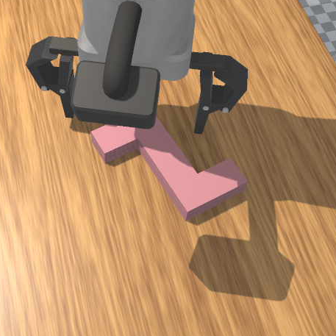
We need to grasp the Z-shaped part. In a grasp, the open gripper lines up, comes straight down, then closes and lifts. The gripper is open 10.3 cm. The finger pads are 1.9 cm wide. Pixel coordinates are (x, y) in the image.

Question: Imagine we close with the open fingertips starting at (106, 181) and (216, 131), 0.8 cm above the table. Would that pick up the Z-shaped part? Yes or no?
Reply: Yes
